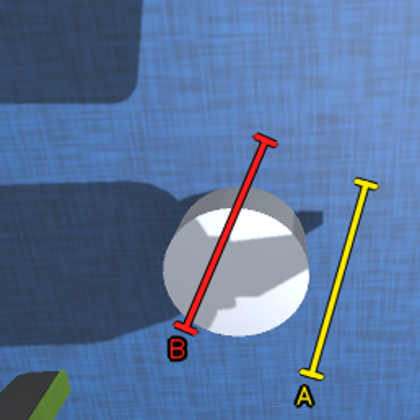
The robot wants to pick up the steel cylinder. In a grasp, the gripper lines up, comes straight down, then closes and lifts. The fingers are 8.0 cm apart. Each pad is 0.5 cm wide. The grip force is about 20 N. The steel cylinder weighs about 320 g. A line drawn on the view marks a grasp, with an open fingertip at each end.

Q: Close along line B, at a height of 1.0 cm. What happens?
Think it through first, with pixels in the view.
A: Open fingertips: (185, 328) and (265, 140)
Way in: clear.
The fingers overlap it by 1.2 cm from their tips.
Width at the pads: 4.6 cm
Once gripped, the pads press on it about 15° from head-on.
Weight: about 320 g
Center of mass: (239, 260), 0.8 cm horizontally from the middle of where it's gripped
The pads can hold that.
Answer: It's held firmly, and lifts cleanly.
